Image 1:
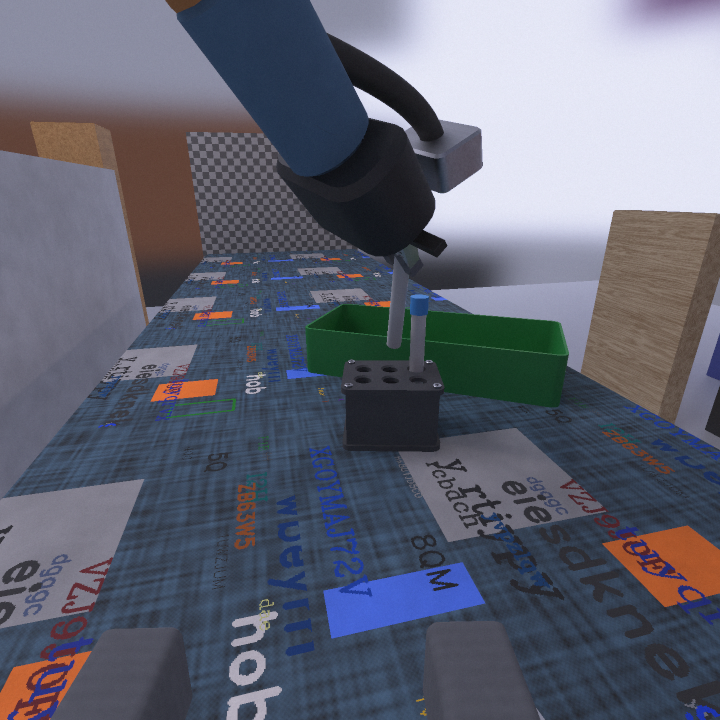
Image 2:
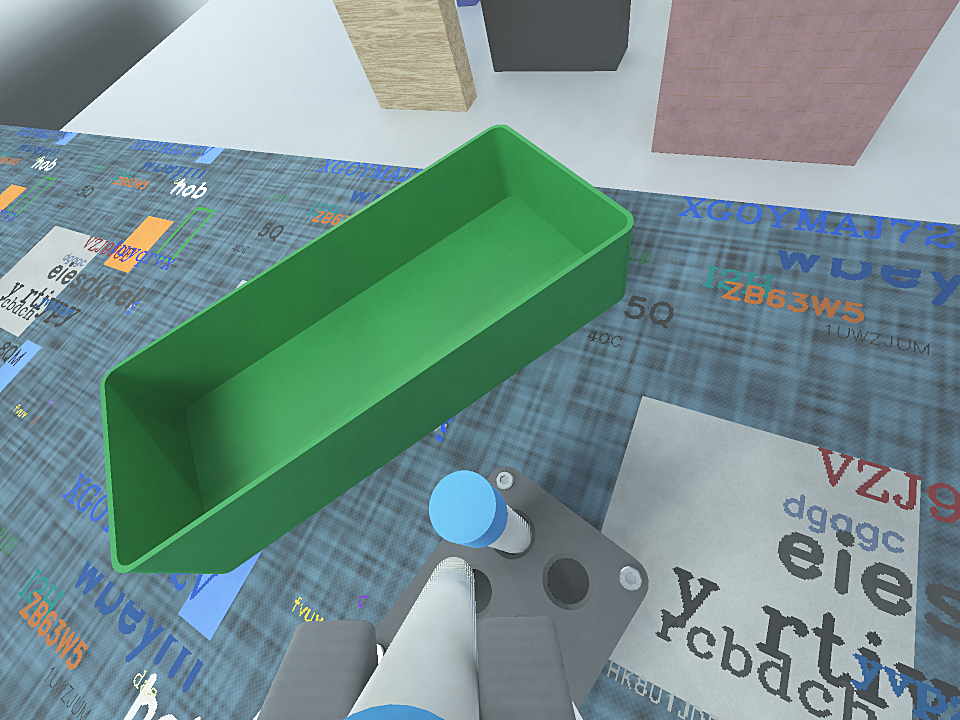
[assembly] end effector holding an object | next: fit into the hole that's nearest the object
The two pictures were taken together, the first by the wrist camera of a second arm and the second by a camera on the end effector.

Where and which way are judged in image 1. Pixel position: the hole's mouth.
(390, 368)
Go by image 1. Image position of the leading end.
(393, 344)
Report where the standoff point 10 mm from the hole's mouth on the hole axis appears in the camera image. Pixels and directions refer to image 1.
(390, 357)
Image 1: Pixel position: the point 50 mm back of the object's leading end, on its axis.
(399, 289)
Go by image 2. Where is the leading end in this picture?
(453, 579)
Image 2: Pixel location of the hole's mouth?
(471, 591)
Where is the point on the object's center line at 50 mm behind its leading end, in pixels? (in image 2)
(440, 632)
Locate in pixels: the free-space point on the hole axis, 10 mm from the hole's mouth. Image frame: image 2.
(462, 592)
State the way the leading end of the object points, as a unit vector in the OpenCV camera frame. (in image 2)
[-0.02, 0.34, 0.94]
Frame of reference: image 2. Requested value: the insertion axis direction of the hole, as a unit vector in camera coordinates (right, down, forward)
[0.24, 0.46, 0.86]
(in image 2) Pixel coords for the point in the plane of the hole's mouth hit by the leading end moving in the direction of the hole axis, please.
(471, 579)
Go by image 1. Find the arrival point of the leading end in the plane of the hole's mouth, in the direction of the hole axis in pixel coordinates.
(393, 367)
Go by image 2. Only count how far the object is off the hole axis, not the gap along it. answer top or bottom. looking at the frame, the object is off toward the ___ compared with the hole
top
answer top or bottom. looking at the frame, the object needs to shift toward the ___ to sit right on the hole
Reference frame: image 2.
bottom
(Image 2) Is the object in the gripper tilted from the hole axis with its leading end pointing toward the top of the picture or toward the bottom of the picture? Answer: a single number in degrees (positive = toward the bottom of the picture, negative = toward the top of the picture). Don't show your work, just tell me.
-8
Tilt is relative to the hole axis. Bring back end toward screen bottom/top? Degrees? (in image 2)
Toward screen top, 8°
